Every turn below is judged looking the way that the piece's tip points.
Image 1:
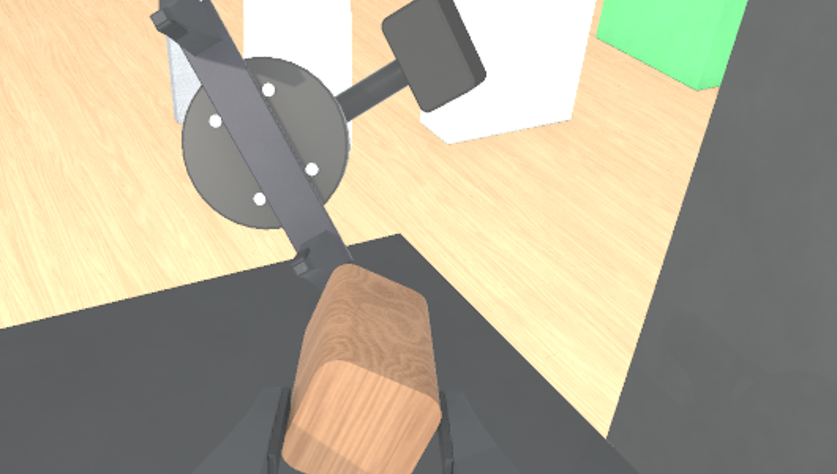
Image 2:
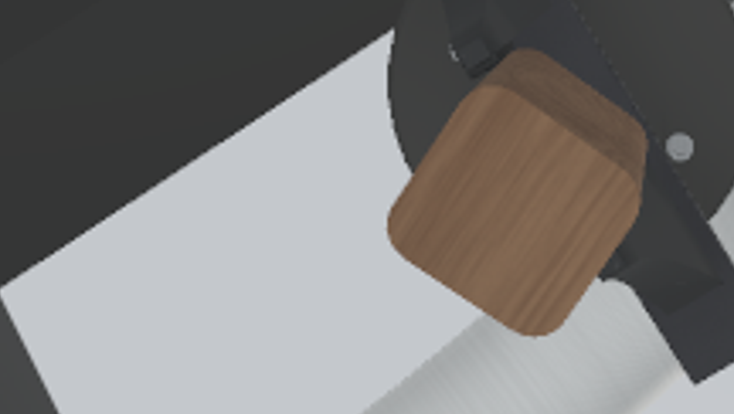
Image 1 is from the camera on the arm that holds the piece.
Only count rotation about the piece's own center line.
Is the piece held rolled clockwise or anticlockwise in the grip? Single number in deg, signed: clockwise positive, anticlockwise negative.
+23
